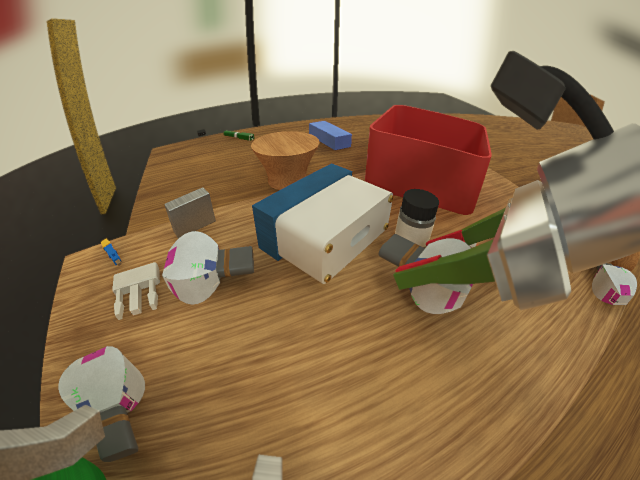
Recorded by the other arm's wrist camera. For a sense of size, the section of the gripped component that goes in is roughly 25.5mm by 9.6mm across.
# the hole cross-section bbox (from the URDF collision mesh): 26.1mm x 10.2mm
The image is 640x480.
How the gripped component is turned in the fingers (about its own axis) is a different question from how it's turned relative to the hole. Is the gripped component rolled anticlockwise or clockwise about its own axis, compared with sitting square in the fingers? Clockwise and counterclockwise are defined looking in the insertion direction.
Anticlockwise
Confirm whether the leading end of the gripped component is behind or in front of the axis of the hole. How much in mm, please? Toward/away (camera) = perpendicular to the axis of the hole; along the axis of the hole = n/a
In front, 2.9 mm
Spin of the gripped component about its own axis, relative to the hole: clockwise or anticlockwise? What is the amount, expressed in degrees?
Clockwise, 1°
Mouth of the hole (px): [360, 235]
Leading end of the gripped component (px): [387, 244]
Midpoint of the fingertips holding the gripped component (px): [417, 262]
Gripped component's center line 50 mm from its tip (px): [448, 276]
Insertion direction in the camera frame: [-0.76, -0.43, 0.49]
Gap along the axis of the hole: 23.3 mm
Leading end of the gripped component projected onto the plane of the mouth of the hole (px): [361, 231]
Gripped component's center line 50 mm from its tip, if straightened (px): [448, 276]
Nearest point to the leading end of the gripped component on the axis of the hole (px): [386, 249]
